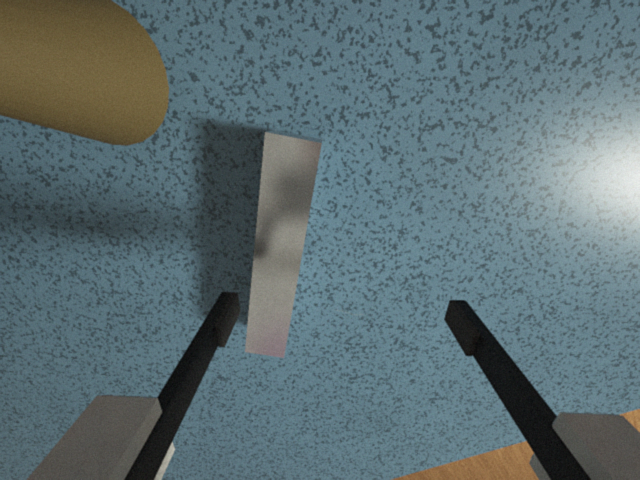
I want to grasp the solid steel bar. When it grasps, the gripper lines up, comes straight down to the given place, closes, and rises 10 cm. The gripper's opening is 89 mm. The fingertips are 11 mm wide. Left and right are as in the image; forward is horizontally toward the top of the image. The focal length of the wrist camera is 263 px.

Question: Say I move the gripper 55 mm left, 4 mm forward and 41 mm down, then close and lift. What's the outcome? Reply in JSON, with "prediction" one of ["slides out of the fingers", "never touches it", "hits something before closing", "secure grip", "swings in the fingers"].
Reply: {"prediction": "secure grip"}

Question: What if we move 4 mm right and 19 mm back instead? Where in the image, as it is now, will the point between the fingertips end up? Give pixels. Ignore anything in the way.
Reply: (350, 339)

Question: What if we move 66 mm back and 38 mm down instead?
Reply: (335, 349)

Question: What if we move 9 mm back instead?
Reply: (341, 321)

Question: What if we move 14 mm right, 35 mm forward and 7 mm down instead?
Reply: (380, 222)

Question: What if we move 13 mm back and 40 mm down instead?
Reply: (337, 279)

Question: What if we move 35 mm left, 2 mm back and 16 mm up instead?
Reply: (251, 334)
